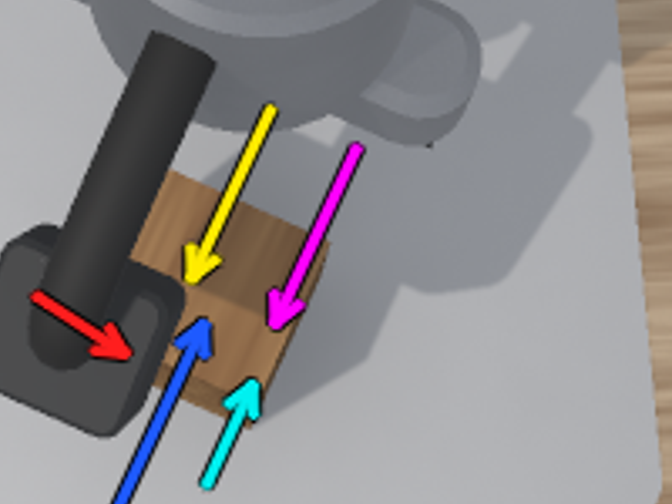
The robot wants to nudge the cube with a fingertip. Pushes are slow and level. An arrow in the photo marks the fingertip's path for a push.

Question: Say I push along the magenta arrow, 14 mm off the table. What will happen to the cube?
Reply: It slides, and turns clockwise by about 25° (seen from above).
